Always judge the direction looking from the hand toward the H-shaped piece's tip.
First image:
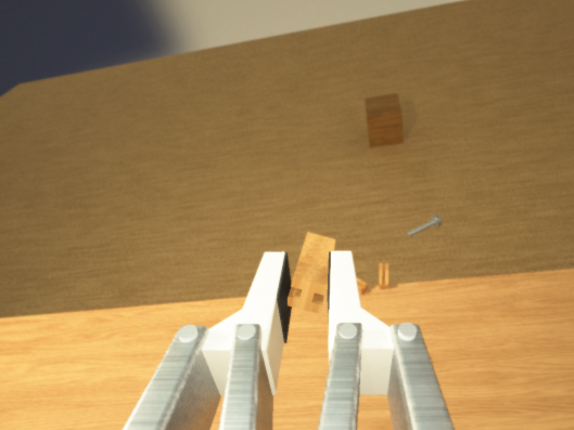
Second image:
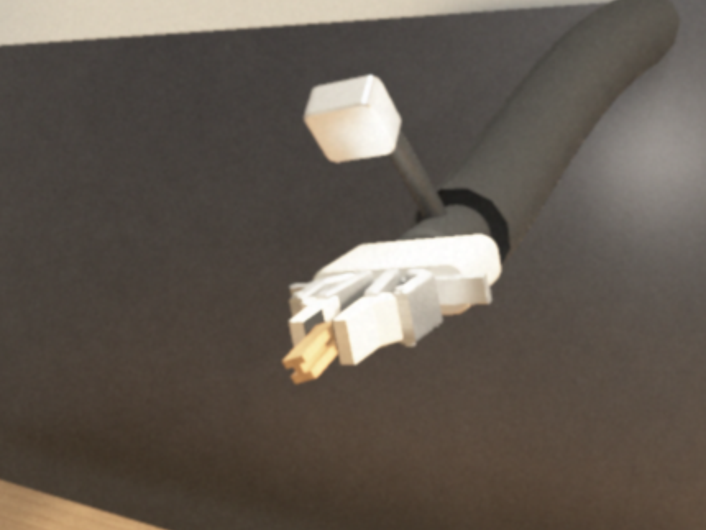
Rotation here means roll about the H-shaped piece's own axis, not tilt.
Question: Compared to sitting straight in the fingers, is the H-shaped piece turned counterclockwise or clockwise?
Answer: Clockwise
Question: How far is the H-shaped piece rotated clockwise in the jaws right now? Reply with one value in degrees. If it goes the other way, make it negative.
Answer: 16
